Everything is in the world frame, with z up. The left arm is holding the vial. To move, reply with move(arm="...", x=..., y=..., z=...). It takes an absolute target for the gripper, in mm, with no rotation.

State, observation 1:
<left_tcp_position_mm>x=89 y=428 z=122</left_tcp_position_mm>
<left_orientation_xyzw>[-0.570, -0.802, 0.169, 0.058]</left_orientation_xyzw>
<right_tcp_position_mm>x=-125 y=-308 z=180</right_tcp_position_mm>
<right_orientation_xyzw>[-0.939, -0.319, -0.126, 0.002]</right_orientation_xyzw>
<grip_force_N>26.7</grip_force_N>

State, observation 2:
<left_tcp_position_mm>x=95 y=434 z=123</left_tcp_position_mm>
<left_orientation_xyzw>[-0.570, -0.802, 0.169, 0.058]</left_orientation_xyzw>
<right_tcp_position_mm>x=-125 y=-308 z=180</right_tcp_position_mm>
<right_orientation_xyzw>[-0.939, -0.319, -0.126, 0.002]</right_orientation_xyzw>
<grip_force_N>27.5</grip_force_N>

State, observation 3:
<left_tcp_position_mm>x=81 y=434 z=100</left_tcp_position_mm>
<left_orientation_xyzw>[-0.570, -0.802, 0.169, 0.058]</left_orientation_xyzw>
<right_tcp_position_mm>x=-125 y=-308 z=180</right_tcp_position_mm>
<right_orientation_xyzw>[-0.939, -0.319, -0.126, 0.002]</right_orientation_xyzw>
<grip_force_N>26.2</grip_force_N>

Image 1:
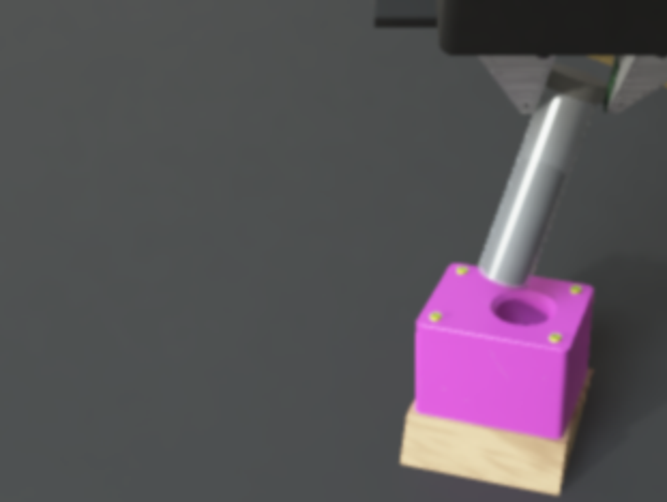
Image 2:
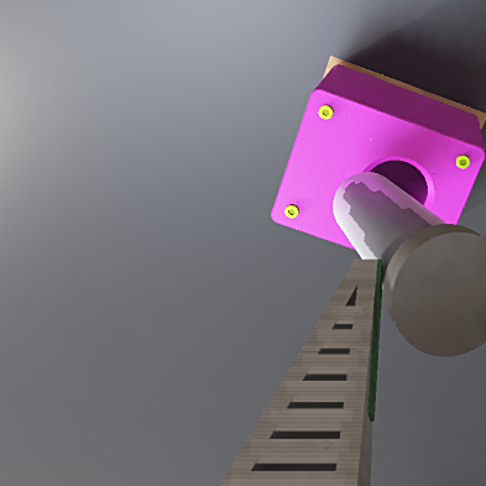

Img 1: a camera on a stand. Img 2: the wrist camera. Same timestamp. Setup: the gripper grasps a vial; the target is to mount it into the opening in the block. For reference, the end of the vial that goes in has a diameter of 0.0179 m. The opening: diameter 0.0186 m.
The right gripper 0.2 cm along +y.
move(arm="right", x=-125, y=-306, z=180)
